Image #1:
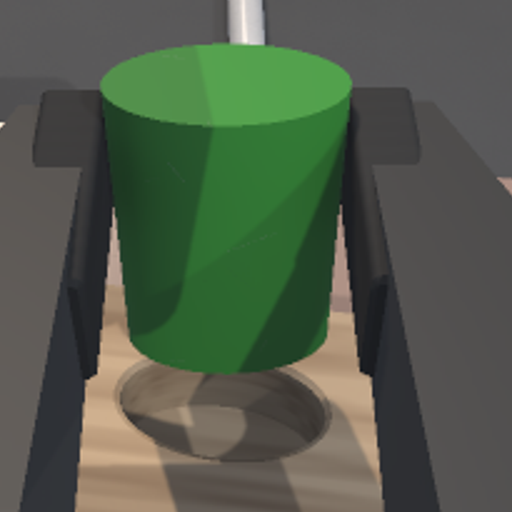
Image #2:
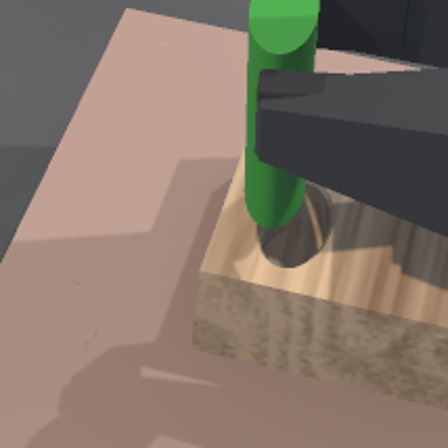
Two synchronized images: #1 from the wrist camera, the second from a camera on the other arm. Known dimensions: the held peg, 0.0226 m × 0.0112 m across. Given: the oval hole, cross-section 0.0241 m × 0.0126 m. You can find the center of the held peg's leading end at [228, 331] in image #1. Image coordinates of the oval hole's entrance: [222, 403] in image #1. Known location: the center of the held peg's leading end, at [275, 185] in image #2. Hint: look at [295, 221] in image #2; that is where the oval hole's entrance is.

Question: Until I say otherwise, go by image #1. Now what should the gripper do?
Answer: Tilt the held peg's tail end 2° right and 5° closer to the camera, pivoting on its leading end. Roll it 7° clockwise, as seen from its tail end. Shift the held peg 4.8 mm closer to the camera. Then guide it straight in.
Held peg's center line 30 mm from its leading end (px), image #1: [226, 143]
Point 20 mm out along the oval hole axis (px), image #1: [227, 309]
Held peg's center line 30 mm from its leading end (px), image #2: [282, 48]
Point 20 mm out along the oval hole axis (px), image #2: [310, 137]
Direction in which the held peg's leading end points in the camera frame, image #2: [0.04, 0.57, 0.82]
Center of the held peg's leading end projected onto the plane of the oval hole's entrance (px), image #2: [270, 216]
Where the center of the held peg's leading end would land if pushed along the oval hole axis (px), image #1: [226, 365]
